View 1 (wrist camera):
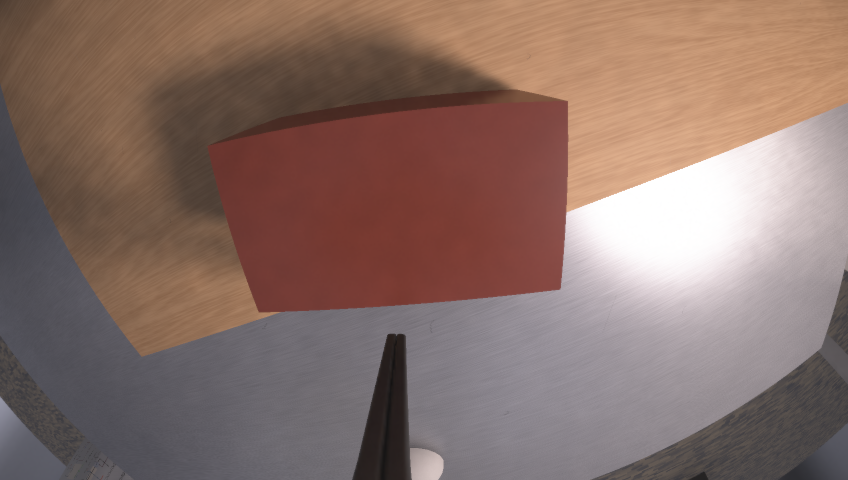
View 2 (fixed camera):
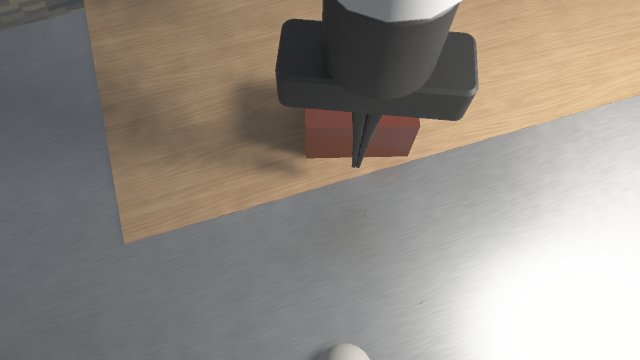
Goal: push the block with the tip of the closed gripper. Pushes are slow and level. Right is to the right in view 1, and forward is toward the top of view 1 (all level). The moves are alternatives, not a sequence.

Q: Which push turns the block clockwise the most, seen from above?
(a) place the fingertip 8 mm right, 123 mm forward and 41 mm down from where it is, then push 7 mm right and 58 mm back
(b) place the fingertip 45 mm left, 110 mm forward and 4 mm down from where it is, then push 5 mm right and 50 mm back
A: (a)
